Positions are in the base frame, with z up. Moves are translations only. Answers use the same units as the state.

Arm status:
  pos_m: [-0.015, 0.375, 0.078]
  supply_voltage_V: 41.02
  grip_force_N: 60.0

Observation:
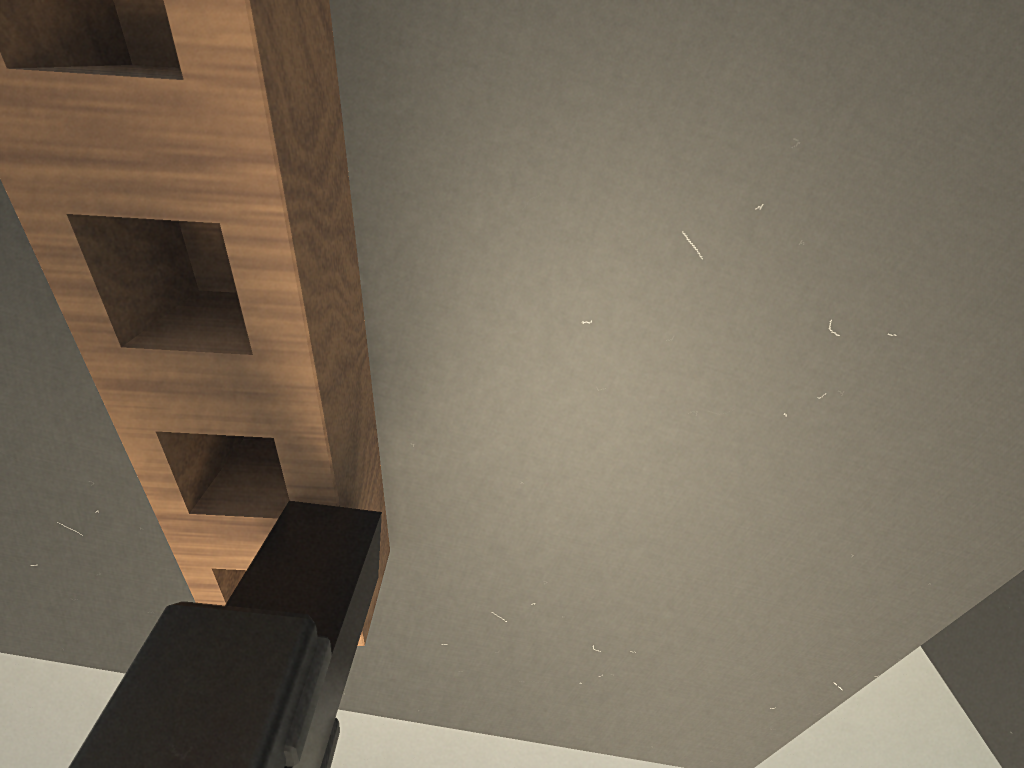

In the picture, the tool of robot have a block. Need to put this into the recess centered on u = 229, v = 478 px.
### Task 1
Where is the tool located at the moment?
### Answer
[-0.015, 0.375, 0.078]

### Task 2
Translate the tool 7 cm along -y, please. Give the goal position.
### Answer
[-0.015, 0.305, 0.078]
